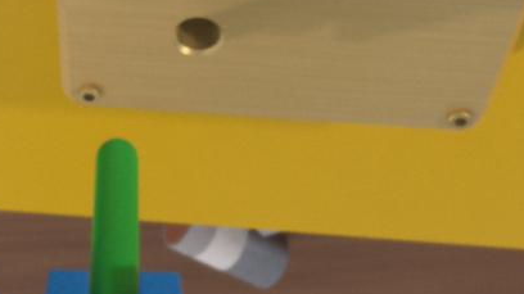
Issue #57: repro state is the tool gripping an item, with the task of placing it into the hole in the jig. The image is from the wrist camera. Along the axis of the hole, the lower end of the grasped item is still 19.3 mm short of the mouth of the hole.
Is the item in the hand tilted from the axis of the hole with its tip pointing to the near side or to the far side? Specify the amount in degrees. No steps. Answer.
Near side, 0.1 degrees
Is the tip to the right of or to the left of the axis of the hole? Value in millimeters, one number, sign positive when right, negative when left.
-12.0
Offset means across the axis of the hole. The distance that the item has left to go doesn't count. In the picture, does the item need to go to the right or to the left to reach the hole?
It needs to go to the right.
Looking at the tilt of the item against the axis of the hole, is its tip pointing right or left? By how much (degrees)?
Left, 4.1 degrees
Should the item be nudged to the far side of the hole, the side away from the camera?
No
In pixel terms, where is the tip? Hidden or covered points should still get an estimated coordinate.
(117, 142)
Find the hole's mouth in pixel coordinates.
(198, 37)
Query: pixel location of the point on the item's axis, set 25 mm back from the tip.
(114, 283)
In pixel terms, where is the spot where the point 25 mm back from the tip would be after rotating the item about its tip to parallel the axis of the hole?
(101, 282)
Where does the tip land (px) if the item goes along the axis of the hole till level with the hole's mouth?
(127, 57)
